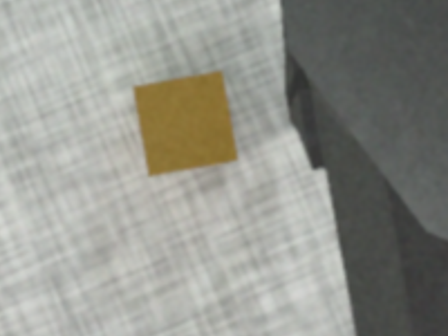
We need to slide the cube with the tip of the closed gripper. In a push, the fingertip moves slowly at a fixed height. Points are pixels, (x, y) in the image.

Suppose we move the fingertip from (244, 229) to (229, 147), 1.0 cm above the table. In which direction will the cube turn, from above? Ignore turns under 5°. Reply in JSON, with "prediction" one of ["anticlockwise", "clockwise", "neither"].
{"prediction": "anticlockwise"}
